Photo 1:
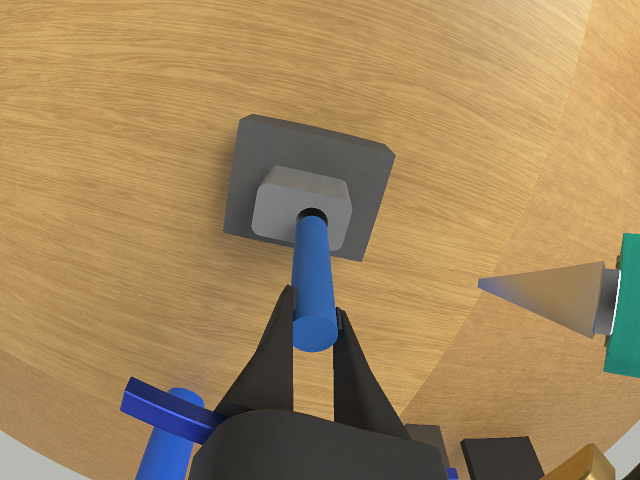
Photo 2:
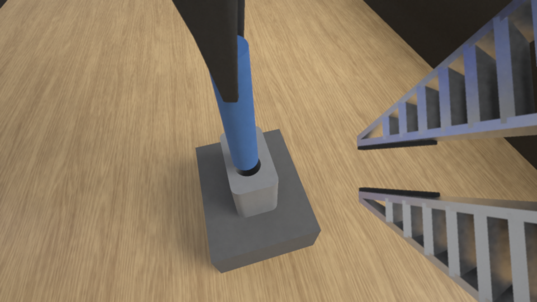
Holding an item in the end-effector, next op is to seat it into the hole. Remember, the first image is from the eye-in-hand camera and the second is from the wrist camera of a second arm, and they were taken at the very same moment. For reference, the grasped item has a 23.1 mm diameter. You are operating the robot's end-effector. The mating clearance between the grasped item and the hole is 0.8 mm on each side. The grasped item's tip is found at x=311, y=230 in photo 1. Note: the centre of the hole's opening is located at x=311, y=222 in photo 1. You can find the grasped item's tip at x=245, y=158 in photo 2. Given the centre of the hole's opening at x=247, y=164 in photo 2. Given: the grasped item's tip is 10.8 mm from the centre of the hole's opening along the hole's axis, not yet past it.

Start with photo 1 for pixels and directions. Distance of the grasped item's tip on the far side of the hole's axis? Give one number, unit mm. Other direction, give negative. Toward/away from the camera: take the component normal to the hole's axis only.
1
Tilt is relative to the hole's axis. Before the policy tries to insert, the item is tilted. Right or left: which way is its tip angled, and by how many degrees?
Left, 2 degrees
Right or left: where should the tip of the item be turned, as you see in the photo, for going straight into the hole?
right
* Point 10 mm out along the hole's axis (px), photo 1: x=311, y=228
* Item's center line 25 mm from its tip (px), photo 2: x=242, y=142
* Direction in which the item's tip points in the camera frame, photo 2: [0.01, 0.55, 0.84]
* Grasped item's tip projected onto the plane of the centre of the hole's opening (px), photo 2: x=246, y=165
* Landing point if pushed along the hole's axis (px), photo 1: x=311, y=224
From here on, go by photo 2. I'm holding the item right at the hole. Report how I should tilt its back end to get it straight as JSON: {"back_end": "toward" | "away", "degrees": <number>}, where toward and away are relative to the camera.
{"back_end": "away", "degrees": 2}
